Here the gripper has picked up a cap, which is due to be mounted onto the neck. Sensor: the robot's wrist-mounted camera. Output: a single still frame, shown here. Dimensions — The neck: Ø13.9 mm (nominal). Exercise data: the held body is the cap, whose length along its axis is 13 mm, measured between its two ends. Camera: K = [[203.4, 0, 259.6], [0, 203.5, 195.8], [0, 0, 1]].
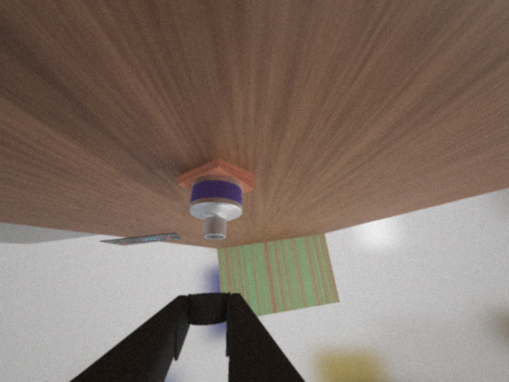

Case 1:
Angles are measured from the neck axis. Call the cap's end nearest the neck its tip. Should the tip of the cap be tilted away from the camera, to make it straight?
Yes
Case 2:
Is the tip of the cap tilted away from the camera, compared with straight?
No
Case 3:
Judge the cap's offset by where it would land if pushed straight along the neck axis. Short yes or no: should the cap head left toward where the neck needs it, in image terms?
No
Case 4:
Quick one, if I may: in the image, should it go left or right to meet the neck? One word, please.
right
